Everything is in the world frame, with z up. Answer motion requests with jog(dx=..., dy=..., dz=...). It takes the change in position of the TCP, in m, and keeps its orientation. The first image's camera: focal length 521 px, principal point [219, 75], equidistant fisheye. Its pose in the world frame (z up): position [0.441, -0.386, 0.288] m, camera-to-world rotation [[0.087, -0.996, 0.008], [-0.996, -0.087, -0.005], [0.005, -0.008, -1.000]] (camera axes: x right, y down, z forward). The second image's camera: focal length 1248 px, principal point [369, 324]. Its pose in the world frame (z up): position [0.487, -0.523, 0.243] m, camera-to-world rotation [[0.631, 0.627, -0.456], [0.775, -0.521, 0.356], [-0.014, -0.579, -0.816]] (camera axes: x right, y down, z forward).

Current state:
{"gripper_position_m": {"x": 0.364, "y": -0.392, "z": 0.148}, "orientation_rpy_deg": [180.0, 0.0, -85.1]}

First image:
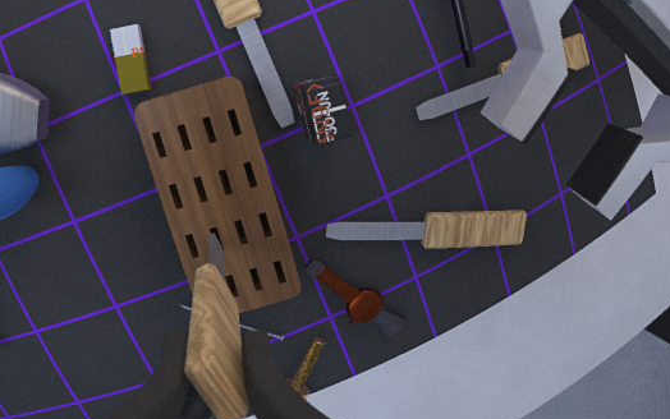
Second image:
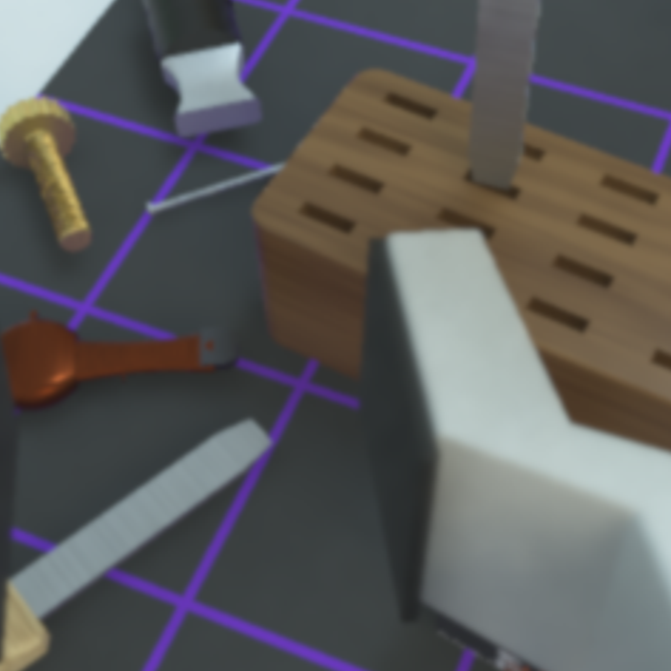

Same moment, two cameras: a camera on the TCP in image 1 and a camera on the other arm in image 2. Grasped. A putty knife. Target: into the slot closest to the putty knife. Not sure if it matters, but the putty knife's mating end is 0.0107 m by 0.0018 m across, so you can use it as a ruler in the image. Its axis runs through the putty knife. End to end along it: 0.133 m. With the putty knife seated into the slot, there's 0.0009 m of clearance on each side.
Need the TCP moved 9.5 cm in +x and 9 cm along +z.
jog(dx=0.095, dy=0.000, dz=0.090)
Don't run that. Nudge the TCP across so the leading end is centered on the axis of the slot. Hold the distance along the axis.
jog(dx=0.000, dy=0.000, dz=0.000)
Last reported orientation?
[180.0, 0.0, -85.1]
